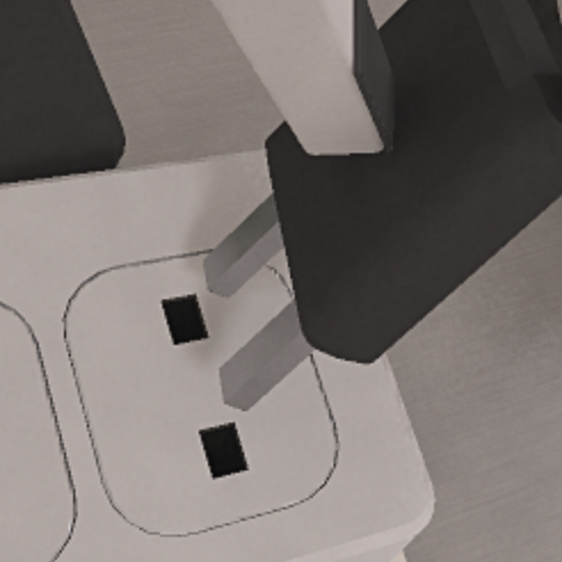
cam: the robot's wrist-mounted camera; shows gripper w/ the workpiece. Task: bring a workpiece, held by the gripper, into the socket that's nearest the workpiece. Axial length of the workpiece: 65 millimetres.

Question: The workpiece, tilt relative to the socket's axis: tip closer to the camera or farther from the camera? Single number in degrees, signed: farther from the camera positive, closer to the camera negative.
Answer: -29
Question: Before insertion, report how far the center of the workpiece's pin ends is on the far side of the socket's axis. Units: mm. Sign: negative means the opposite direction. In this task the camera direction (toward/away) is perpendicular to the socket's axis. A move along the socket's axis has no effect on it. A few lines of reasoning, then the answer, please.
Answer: Tip at x=221, y=334, socket at x=203, y=383
Gap along the axis ≈ 12.9 mm
Pushed straight in, it lands at x=204, y=370
Its miss has a component of 12.3 px farther from the camera
Scale that way ≈ 6.13 px/mm
Offset = 12.3 / 6.13 = 2.0 mm
=> 2.0
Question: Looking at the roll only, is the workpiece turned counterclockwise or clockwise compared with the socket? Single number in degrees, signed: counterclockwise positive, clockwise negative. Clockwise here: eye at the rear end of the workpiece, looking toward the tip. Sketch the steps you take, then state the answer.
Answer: Across its tip, its midline runs from x=210, y=330 to x=232, y=339
Matched to the socket, that would run from x=211, y=333 to x=231, y=336
So it's rolled about 17° clockwise
=> -17
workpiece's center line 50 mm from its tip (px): x=456, y=114
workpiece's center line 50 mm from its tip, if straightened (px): x=307, y=159
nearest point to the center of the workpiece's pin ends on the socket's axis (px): x=221, y=348
